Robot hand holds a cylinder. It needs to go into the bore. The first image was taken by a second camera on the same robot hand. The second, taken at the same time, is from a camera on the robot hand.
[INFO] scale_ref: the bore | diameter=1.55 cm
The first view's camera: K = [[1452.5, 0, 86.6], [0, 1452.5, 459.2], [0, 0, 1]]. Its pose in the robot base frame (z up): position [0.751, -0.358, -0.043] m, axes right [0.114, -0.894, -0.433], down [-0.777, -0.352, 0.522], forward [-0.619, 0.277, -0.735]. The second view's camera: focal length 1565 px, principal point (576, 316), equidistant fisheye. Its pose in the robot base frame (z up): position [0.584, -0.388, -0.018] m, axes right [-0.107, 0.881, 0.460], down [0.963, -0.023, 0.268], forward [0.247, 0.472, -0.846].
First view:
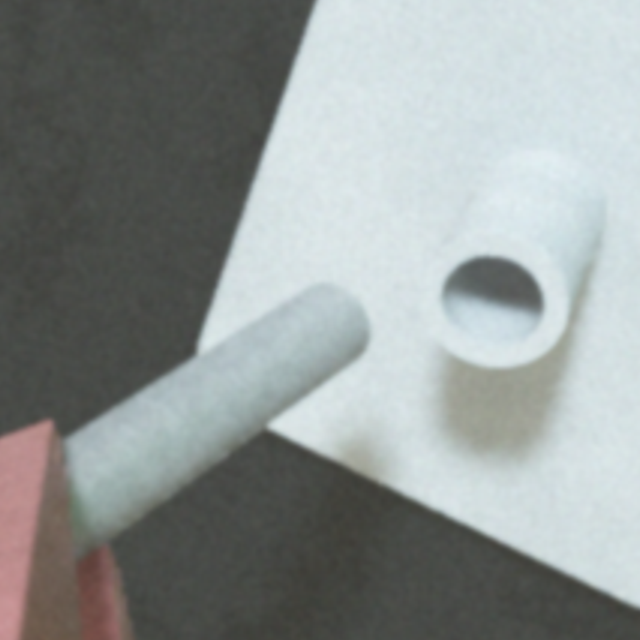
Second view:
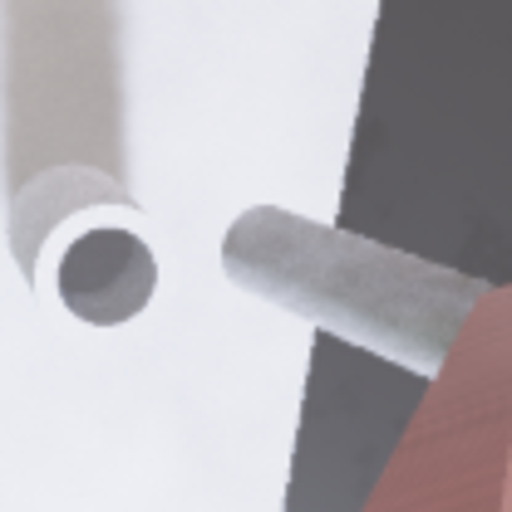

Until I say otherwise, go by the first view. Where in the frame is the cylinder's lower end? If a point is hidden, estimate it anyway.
(336, 321)
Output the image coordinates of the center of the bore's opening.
(492, 301)
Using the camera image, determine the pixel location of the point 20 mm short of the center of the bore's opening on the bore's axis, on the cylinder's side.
(459, 365)
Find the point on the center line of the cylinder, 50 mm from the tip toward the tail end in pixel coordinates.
(130, 460)
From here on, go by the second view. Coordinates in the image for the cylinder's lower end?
(256, 247)
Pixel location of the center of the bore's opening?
(107, 277)
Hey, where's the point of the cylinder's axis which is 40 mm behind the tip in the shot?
(419, 314)
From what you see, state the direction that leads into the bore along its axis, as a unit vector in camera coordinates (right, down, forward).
[-0.46, -0.27, 0.85]
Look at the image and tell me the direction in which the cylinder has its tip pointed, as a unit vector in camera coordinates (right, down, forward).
[-0.67, -0.25, 0.70]
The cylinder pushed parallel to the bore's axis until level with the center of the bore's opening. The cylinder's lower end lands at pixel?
(240, 233)
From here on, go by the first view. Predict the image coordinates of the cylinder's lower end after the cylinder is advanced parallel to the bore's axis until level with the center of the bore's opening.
(354, 294)
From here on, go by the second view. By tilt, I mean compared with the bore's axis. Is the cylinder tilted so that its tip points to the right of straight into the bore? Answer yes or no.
no
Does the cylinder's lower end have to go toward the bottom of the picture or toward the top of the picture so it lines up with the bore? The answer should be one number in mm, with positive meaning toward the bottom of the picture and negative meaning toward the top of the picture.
4.0
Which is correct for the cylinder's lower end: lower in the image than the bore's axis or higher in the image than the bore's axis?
higher
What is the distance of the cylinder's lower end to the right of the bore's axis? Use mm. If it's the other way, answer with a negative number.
21.0
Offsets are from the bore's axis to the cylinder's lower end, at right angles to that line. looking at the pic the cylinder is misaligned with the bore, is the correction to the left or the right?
to the left
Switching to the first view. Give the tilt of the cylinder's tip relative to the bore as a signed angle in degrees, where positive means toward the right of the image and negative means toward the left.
+14.1°
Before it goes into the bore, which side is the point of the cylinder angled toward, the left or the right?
It's angled toward the right.
